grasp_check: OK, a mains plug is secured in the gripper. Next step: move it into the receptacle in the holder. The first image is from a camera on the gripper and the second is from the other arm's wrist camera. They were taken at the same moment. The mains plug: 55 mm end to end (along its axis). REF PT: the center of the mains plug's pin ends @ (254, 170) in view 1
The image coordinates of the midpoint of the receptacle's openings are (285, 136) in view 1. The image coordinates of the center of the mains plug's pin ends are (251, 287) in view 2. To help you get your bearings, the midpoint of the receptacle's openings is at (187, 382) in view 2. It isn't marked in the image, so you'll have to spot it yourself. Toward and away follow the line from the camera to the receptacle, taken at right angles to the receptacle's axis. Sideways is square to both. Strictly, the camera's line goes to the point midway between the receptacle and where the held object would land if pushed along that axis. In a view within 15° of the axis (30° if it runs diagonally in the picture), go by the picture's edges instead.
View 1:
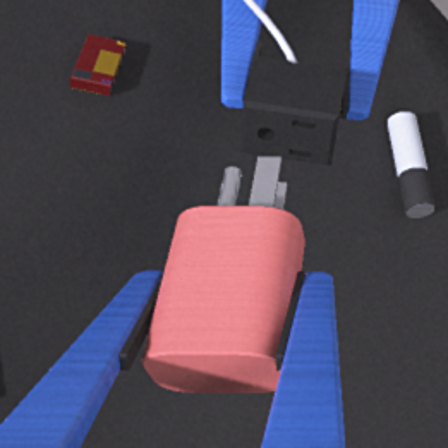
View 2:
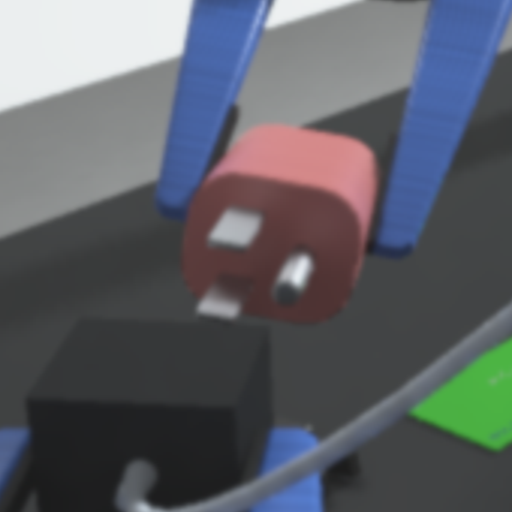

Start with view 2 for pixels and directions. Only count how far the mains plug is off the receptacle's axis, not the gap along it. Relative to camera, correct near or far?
Far

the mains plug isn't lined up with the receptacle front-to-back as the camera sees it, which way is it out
forward, toward the camera

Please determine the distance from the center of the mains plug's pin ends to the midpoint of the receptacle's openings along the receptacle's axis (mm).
19.4 mm

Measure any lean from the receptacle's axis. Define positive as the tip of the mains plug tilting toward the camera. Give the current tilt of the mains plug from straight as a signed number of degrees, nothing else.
9

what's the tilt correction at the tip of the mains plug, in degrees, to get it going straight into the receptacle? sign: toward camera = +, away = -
-9°

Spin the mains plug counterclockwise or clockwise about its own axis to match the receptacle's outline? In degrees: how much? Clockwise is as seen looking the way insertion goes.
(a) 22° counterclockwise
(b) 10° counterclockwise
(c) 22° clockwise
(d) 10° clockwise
d

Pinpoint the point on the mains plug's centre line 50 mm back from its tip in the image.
(298, 198)

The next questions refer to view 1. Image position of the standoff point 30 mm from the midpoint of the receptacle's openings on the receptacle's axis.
(265, 215)

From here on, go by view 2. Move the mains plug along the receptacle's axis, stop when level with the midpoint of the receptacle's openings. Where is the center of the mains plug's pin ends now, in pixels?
(220, 352)

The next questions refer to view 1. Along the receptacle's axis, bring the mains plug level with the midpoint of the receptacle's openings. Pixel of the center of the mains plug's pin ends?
(268, 121)

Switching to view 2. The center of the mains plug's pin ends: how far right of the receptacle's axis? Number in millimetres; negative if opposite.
+2.6

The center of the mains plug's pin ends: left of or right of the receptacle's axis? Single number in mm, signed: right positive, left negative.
+2.6

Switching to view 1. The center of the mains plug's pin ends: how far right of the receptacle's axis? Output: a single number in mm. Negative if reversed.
-6.0

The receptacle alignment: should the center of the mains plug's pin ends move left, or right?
right

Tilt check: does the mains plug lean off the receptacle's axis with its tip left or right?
left
